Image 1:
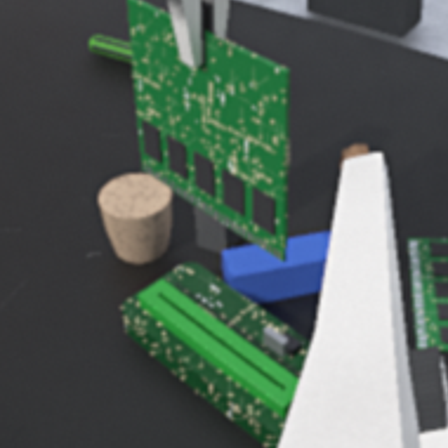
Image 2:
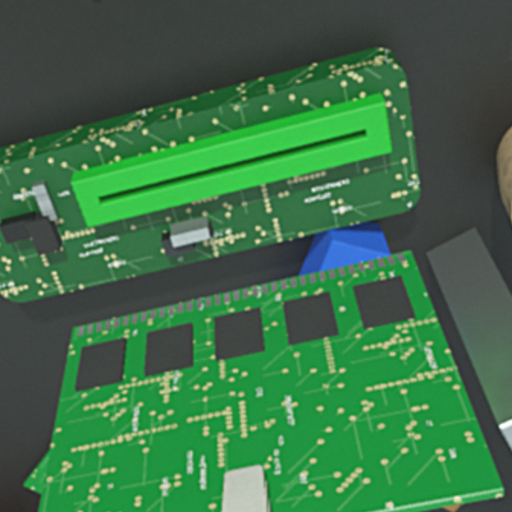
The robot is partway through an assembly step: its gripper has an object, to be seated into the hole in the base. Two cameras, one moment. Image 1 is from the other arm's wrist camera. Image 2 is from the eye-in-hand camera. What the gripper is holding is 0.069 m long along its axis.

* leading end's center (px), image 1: [209, 212]
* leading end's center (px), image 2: [237, 292]

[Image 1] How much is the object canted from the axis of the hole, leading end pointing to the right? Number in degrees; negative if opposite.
0
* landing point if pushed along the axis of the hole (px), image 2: [228, 168]
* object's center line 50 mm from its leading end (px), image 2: [249, 451]
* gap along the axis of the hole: 63.7 mm
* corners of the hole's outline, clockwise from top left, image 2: [100, 196], [362, 130], [364, 138], [103, 204]
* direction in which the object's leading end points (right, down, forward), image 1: [-0.05, 0.80, 0.59]

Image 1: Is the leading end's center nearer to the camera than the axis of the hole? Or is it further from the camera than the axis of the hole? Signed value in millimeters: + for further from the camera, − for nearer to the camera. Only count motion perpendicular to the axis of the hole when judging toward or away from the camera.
-0.2
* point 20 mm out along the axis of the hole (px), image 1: [215, 302]
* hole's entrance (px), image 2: [229, 168]
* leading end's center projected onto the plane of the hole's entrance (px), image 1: [218, 338]
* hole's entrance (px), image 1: [218, 338]
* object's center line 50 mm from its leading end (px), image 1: [203, 86]
